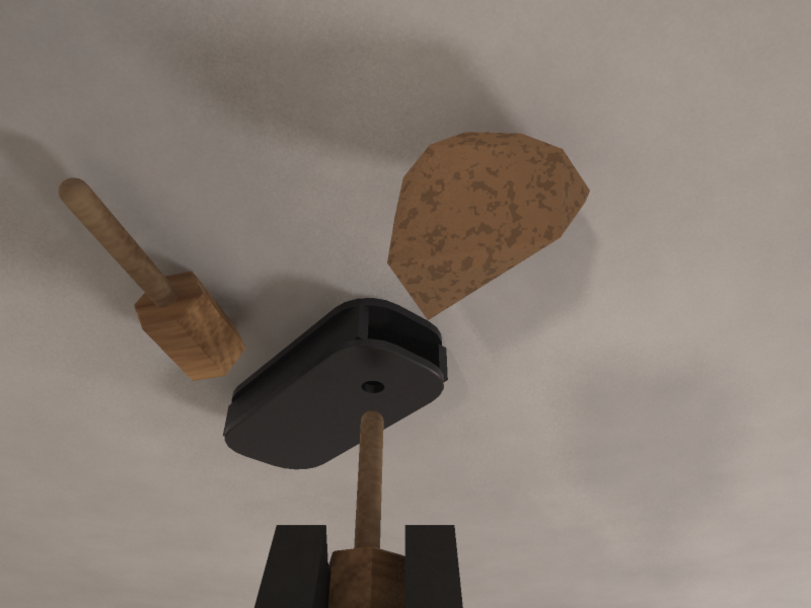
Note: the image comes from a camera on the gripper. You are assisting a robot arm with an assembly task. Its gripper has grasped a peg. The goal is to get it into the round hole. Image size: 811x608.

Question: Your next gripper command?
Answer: It's lined up and straight, so guide it straight in.

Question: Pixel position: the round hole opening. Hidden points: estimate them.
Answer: (372, 387)

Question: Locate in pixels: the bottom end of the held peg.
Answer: (372, 411)

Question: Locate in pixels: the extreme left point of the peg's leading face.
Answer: (367, 411)

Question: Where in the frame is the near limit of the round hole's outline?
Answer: (373, 380)

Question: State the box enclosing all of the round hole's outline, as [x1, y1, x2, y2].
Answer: [361, 380, 384, 393]

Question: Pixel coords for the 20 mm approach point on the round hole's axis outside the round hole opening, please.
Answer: (370, 456)

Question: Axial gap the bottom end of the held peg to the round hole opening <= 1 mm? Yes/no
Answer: No

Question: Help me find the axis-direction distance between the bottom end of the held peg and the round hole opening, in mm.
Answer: 7.5

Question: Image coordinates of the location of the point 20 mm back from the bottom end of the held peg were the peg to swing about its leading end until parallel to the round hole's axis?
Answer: (369, 485)

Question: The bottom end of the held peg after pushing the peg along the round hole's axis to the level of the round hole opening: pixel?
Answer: (373, 387)
